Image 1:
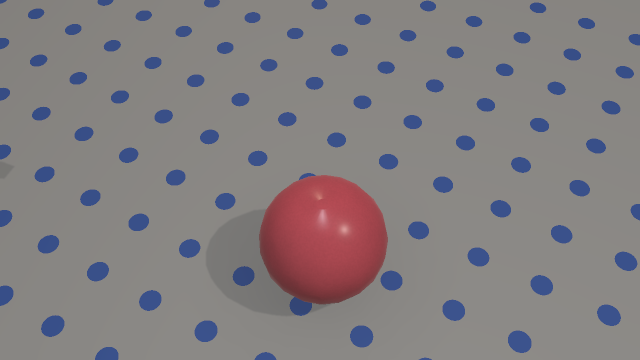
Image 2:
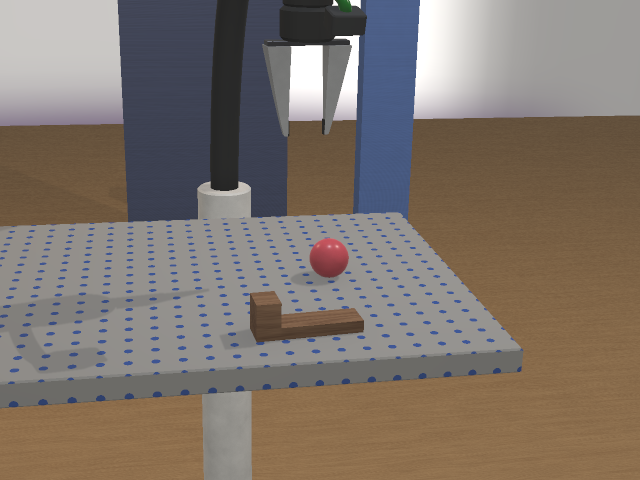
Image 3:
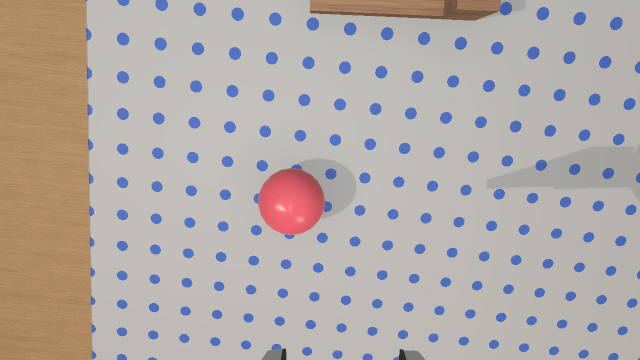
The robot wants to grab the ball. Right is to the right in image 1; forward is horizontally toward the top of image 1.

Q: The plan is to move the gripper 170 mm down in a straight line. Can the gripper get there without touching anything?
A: No
